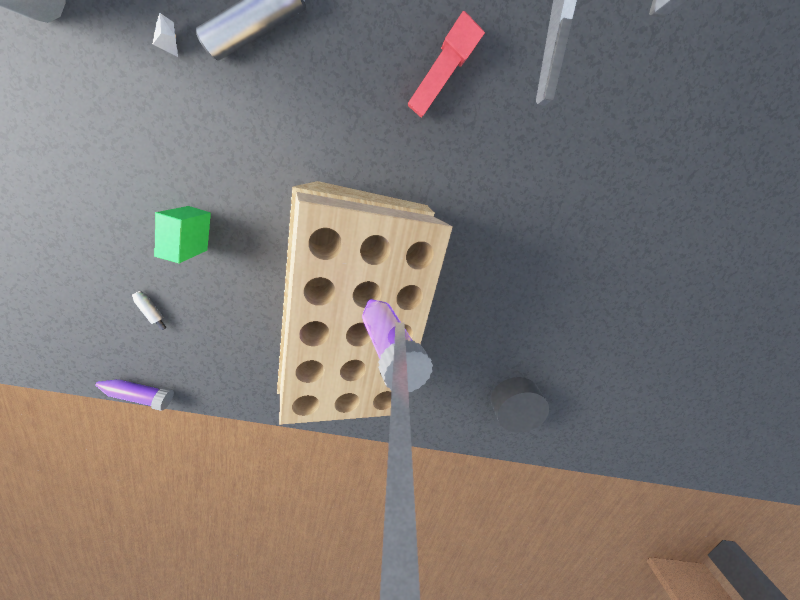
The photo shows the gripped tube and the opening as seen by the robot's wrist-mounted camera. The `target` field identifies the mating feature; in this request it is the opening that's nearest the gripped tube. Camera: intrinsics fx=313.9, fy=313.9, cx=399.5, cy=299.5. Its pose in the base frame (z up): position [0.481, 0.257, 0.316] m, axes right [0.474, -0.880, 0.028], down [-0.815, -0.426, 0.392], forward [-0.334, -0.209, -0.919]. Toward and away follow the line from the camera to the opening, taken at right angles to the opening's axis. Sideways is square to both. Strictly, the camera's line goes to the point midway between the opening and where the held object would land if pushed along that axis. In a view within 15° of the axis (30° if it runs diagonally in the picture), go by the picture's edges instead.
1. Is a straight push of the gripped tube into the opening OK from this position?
Yes. It's lined up and straight, so guide it straight in.

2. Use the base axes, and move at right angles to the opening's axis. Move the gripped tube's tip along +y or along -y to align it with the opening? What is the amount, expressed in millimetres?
+y, 0.1 mm

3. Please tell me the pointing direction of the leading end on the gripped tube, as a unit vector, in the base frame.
[-0.08, 0.28, -0.96]

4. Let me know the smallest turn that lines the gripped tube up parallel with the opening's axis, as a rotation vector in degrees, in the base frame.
[0, 0, 0]

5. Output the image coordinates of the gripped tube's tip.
(371, 302)

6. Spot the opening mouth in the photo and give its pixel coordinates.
(367, 294)

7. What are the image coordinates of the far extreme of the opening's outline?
(373, 306)

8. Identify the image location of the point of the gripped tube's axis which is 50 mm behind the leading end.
(393, 344)

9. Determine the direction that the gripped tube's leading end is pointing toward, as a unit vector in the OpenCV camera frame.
[-0.31, -0.43, 0.85]

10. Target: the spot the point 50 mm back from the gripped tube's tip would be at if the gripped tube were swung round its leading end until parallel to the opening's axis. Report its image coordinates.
(393, 344)

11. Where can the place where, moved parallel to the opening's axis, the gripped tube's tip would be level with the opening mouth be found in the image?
(367, 295)
